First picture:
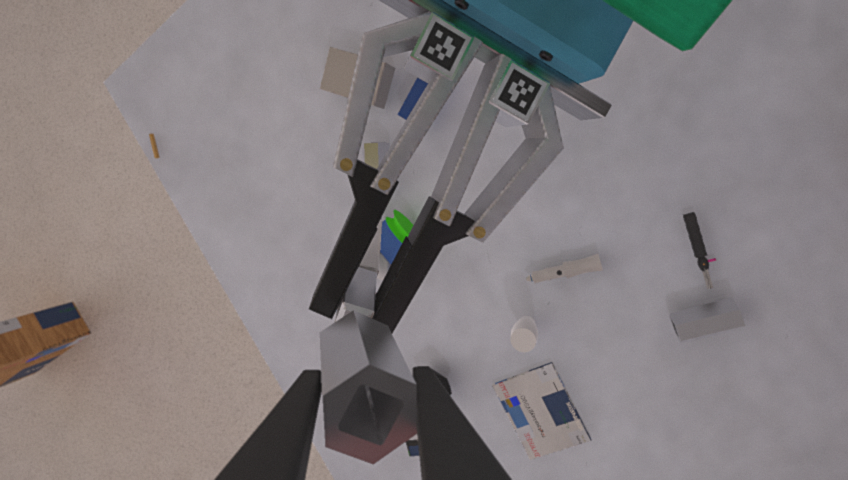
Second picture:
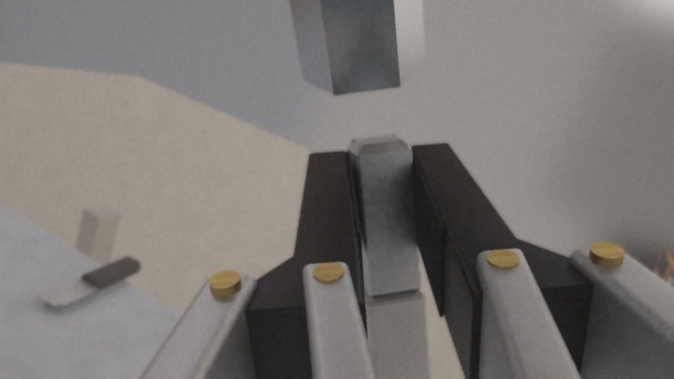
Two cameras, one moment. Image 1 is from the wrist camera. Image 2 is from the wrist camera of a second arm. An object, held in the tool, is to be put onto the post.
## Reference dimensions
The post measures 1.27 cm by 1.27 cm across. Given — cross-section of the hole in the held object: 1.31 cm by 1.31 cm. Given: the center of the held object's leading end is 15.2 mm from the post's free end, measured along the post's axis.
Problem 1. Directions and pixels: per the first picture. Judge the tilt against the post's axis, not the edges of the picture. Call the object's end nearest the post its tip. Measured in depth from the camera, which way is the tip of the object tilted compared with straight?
Away from the camera
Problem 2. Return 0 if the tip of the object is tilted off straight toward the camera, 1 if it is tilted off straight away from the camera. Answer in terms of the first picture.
1
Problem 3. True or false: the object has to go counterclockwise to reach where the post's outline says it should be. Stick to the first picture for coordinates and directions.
True.
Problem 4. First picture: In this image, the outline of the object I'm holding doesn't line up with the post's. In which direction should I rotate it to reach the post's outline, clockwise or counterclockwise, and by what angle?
Counterclockwise, 10°.
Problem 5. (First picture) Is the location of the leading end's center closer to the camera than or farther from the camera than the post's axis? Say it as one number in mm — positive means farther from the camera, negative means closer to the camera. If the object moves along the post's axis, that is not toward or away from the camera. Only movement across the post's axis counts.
+0.3
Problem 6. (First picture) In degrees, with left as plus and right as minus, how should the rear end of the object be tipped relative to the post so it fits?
+7°
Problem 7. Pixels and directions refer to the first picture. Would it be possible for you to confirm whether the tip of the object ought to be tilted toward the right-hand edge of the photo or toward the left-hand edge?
It ought to be tilted toward the right-hand edge.
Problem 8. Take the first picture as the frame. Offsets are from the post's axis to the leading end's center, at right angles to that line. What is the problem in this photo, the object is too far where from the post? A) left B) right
B
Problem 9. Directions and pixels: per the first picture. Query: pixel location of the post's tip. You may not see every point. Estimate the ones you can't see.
(353, 322)
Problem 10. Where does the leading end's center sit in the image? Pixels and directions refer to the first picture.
(355, 347)
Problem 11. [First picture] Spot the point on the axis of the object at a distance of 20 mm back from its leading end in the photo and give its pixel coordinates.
(360, 371)
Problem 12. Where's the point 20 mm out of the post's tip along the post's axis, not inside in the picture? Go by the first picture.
(348, 354)
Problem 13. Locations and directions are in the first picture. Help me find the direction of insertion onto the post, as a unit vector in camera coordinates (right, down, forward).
[-0.06, -0.37, 0.93]
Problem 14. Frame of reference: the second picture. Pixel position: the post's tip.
(377, 139)
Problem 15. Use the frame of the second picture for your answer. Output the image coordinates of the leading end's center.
(363, 72)
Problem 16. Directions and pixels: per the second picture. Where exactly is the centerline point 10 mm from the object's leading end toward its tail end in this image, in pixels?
(358, 27)
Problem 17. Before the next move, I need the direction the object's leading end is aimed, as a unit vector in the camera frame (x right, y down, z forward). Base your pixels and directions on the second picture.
[0.13, 0.85, 0.51]
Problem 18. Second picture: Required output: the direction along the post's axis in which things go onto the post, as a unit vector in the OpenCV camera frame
[0.10, 0.96, 0.24]
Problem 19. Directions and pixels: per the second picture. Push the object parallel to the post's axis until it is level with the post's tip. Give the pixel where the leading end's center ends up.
(369, 140)
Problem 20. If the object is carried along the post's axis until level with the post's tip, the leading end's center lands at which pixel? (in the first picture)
(358, 324)
